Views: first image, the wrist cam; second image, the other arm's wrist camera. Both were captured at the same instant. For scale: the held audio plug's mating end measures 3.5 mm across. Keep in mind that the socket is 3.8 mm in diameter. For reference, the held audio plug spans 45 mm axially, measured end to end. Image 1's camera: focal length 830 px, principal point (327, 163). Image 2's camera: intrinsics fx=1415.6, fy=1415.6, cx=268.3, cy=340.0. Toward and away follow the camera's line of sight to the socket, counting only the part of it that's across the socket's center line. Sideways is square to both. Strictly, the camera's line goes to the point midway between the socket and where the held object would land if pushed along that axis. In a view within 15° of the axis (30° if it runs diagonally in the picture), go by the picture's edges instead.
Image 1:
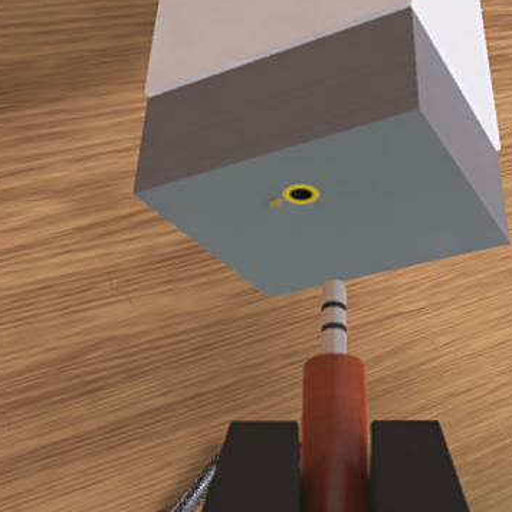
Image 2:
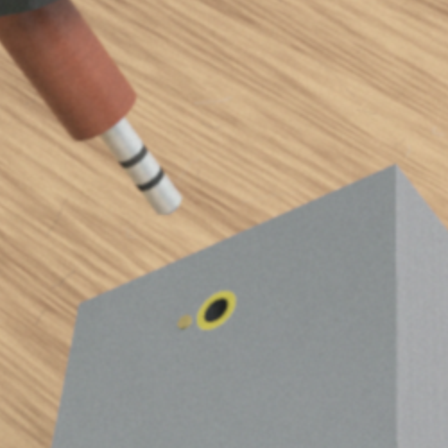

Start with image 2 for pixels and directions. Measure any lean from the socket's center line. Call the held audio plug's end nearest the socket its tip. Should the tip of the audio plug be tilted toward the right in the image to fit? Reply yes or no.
yes
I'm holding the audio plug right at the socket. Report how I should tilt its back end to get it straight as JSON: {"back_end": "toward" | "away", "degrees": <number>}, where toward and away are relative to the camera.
{"back_end": "toward", "degrees": 4}
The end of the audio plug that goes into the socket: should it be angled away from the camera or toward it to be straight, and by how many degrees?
Away from the camera, 4°
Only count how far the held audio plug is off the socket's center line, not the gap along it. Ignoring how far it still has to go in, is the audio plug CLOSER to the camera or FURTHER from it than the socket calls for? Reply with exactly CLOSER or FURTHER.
CLOSER
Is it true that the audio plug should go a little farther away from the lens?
Yes
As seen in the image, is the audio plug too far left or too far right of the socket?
Too far right
